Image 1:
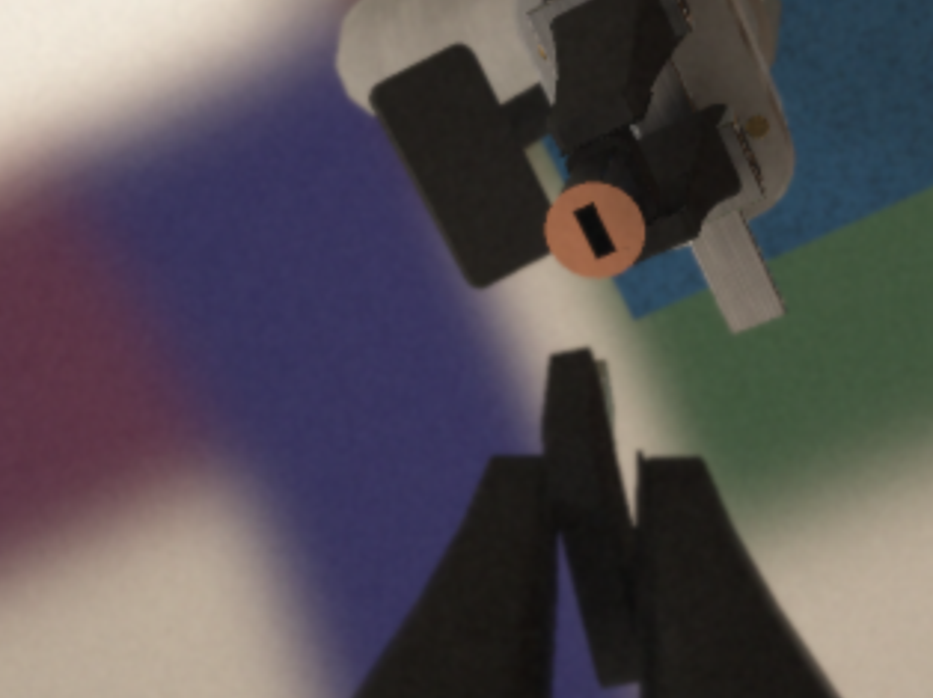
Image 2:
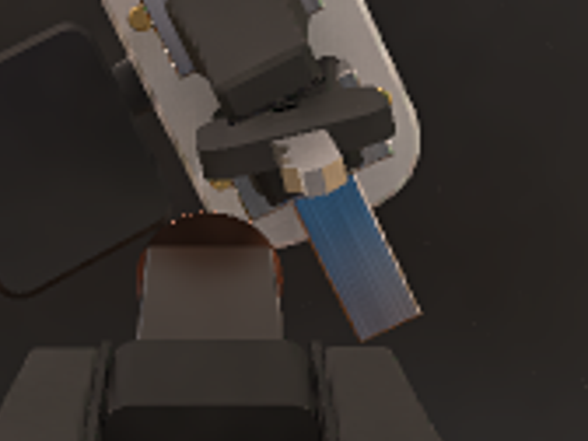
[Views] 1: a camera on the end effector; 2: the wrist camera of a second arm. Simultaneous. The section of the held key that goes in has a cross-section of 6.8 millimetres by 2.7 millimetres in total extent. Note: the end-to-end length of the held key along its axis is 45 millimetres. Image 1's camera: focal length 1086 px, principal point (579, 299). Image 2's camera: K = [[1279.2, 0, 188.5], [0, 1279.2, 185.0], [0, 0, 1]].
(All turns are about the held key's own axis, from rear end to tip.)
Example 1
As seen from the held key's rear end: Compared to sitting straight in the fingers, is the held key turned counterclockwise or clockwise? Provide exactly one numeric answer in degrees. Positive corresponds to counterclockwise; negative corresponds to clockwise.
+13
